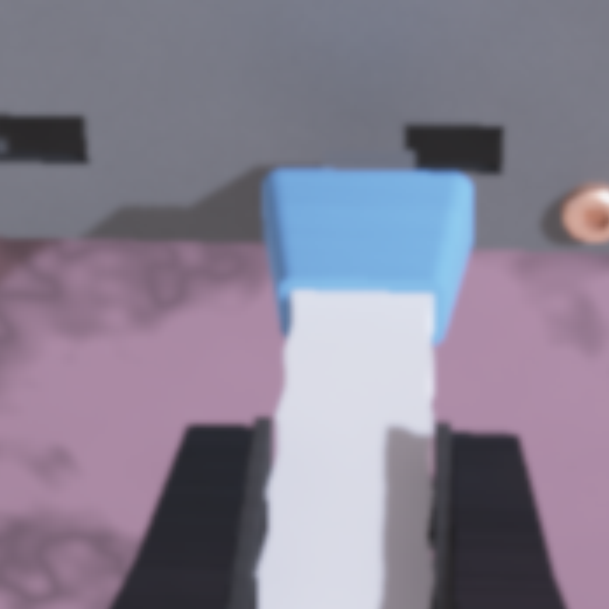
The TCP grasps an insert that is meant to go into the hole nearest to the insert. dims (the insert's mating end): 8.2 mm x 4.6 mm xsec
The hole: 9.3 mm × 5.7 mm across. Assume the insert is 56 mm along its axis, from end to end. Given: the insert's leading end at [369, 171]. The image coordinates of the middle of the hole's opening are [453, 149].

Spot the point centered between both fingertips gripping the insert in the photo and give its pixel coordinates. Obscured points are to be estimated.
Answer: [353, 471]
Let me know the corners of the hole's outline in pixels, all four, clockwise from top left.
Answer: [404, 123], [504, 125], [502, 174], [403, 172]
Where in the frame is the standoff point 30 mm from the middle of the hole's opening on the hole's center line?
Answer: [461, 390]
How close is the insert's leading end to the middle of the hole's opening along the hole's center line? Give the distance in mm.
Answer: 5.0 mm
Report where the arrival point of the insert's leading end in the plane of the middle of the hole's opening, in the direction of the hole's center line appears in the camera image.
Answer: [371, 137]
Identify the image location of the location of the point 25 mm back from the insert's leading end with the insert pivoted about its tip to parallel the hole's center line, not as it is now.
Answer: [362, 376]
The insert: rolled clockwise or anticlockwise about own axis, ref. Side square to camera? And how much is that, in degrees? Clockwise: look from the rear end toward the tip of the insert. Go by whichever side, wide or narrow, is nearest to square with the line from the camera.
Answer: 3 deg anticlockwise
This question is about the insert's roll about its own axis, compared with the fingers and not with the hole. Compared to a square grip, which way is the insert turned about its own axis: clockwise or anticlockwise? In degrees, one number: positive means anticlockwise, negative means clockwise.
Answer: 0
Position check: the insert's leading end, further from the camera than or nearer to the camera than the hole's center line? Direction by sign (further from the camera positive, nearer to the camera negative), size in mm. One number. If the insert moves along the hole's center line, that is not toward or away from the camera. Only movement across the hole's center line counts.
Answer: -1.2
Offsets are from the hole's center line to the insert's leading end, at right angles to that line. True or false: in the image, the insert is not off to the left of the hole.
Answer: False
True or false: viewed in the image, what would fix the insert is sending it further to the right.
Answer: True
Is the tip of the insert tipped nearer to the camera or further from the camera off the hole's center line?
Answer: Further
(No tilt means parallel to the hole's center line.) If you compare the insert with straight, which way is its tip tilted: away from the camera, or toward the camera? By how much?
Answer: Away from the camera, 9 degrees
